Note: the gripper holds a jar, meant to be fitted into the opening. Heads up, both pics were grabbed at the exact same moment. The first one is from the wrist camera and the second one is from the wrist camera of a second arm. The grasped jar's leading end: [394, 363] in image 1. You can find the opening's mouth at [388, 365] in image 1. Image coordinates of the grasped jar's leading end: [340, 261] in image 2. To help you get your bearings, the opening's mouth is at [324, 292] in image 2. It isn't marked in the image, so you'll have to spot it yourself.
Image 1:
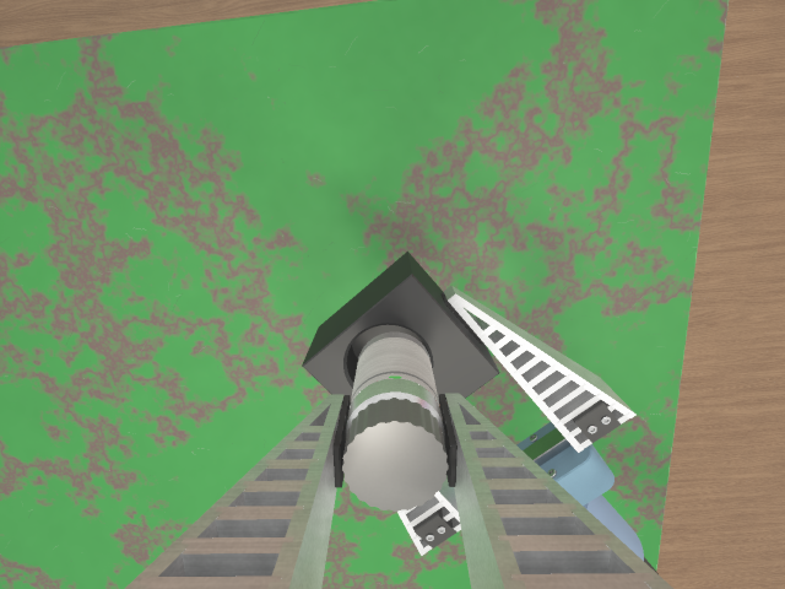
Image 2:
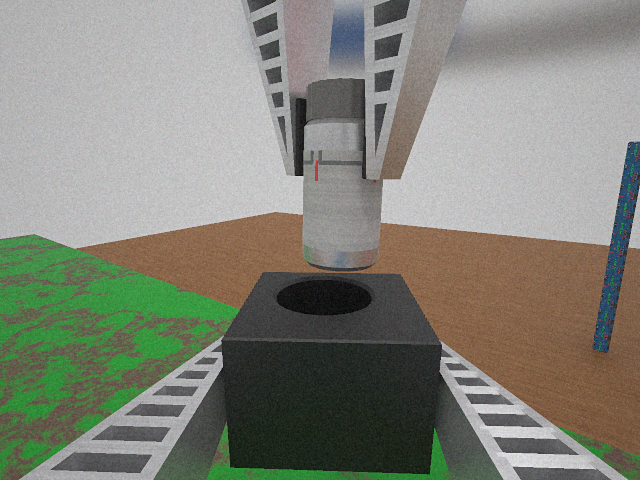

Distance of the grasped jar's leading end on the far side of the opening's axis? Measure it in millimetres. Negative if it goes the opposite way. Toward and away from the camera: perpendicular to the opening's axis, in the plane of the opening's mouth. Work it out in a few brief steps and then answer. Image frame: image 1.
Image 1: leading end at [394, 363], opening at [388, 365]
Image 2: leading end at [340, 261], opening at [324, 292]
Let g be the gap along the axis, d the offset away from image 1's camera, and s the offset to the right in image 1
s ≈ 2.6 mm
In image 1 it looks -0.5 mm out along the axis: 0.46 g + 0.89 d - 0.01 s = -0.5
In image 2 it looks 12.4 mm out along the axis: 0.93 g - 0.28 d - 0.25 s = 12.4
Solving: g = 12.0 mm, d = -6.7 mm
Answer: -6.7
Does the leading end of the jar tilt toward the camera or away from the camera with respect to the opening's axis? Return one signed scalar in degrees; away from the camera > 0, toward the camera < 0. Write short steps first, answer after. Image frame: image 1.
Leading end at [394, 363]
50 mm back along its center line: [394, 433]
If it were straight, that would be at [395, 438]
The difference has a component of 4.7 px toward the camera
At about 2.76 px/mm, that's 4.7 / 2.76 = 1.7 mm
Its rear end leans asin(1.7 / 50) = 2° that way, so its leading end points away from the camera
Answer: 2
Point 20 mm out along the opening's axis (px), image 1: [388, 387]
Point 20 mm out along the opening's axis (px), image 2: [324, 244]
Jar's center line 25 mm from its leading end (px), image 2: [342, 200]
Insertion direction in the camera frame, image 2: [0.00, 0.97, 0.23]
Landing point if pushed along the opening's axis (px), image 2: [339, 289]
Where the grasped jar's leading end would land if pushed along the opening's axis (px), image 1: [394, 351]
